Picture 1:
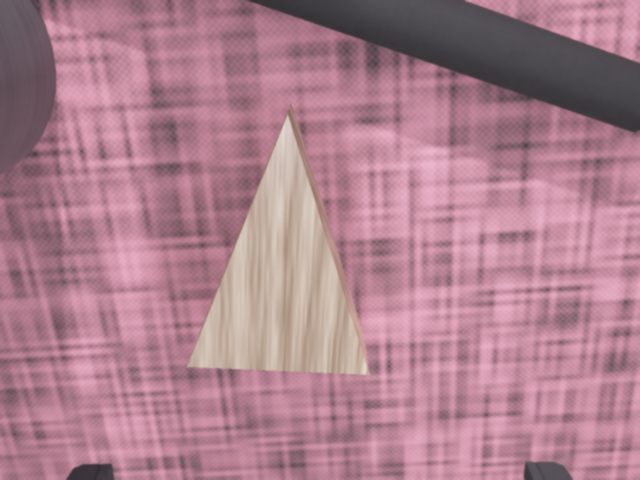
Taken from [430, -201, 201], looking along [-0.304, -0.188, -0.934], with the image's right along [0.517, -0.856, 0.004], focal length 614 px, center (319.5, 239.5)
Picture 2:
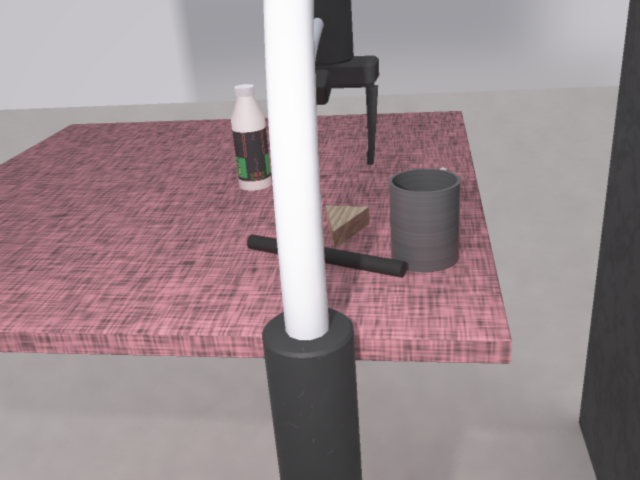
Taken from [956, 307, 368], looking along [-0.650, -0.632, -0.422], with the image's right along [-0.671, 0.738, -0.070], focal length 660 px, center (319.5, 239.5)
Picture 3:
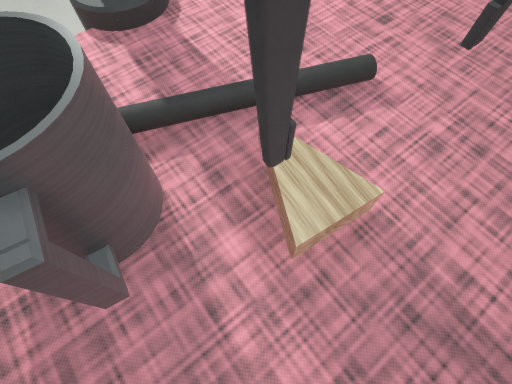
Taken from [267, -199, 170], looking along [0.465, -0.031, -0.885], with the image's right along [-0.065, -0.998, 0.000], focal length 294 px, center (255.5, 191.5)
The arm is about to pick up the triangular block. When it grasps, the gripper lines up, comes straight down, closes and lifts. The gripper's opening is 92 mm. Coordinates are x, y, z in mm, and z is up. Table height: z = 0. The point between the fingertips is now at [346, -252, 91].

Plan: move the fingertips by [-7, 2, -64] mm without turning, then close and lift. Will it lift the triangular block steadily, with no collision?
No
